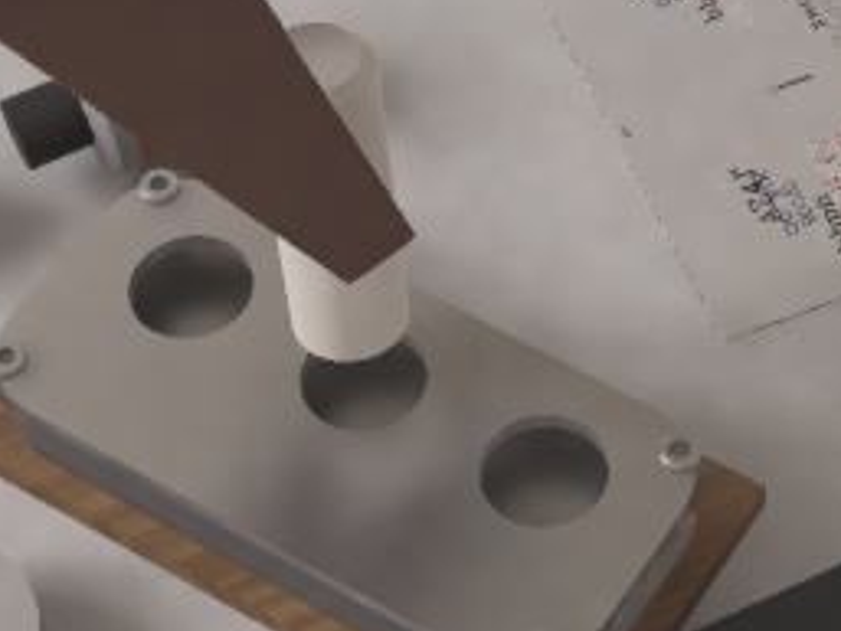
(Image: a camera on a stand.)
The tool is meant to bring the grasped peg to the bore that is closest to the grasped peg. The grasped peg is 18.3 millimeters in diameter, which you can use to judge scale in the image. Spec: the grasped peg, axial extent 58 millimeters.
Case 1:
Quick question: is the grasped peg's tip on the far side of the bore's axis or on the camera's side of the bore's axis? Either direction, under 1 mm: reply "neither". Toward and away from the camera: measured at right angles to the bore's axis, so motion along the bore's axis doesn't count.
Far side

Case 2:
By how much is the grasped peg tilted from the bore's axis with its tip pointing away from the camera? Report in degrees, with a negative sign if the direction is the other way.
-6.7

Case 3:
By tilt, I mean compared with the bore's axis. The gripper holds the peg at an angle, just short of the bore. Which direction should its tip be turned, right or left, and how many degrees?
Right, 1.8 degrees

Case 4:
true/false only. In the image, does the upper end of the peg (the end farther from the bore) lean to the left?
false
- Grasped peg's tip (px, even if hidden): (352, 325)
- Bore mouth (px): (363, 376)
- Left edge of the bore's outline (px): (300, 389)
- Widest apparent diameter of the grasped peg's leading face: 91 px
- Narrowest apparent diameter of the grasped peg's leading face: 67 px
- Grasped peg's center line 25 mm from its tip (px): (335, 216)
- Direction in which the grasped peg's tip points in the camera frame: [-0.01, 0.67, 0.75]
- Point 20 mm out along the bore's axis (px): (349, 305)
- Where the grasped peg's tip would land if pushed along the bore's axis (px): (359, 358)
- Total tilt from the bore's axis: 6.9°
